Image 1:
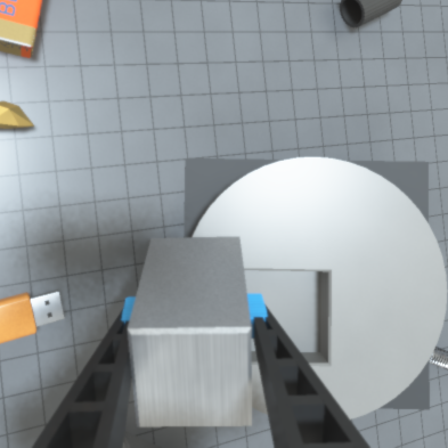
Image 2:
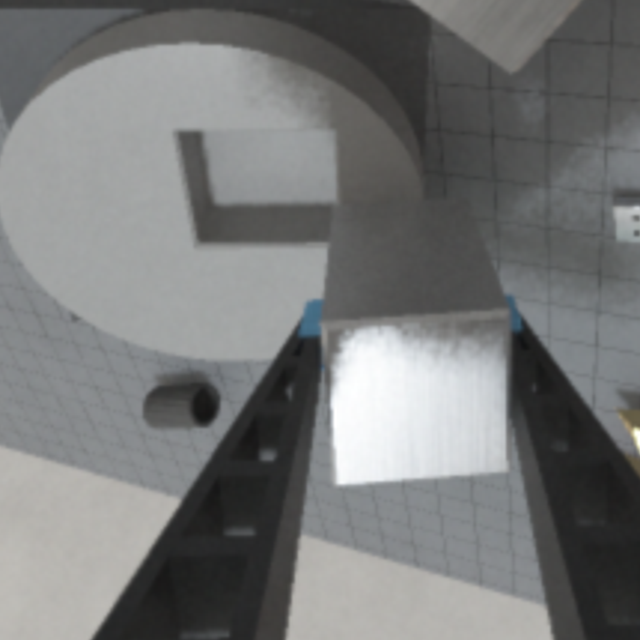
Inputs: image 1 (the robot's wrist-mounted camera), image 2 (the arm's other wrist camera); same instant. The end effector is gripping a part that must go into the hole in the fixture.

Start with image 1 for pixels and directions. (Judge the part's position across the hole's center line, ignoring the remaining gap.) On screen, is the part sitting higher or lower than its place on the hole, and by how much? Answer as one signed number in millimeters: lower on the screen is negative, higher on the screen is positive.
+19.3 mm
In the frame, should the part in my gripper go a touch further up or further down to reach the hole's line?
down
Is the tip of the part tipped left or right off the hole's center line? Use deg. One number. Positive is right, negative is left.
1
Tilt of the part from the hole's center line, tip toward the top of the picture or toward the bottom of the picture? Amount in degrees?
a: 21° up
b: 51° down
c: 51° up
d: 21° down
a
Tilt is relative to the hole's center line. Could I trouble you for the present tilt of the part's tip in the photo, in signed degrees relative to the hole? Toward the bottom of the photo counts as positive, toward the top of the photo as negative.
-21°
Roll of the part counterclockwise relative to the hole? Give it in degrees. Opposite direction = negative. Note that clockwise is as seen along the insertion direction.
3
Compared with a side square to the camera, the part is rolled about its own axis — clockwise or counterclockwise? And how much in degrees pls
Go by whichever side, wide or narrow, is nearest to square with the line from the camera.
Counterclockwise, 5°
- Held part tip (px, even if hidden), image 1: (197, 275)
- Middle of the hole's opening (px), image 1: (283, 316)
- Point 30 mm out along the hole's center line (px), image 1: (296, 336)
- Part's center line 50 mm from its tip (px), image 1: (193, 351)
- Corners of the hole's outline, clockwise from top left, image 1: (238, 270), (329, 272), (328, 364), (237, 362)
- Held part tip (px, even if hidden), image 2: (403, 261)
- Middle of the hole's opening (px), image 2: (262, 192)
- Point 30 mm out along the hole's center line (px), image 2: (247, 275)
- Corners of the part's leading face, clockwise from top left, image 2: (337, 207), (462, 200), (465, 313), (345, 321)
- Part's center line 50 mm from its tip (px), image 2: (415, 363)
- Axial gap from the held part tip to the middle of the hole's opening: 8.1 mm
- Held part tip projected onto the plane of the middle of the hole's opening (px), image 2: (402, 241)
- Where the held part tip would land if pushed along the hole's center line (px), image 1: (197, 272)
